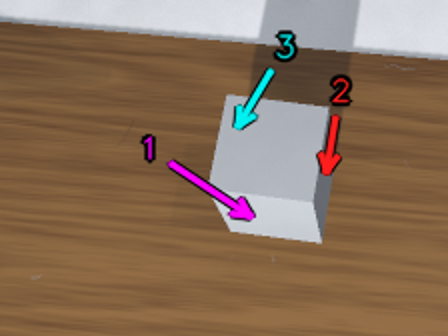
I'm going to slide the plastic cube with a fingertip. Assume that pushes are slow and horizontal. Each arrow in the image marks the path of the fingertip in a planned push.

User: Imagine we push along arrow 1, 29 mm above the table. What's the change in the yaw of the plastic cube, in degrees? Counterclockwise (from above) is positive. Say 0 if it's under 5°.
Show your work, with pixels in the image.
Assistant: The push goes from (171, 163) to (250, 215).
In the image, it goes mostly right.
The center of mass is at (277, 173). Projected to the push's height, it's at (273, 161).
The push's line passes below the center of mass.
Pushing right, below the center of mass, turns it counterclockwise.
Answer: 41
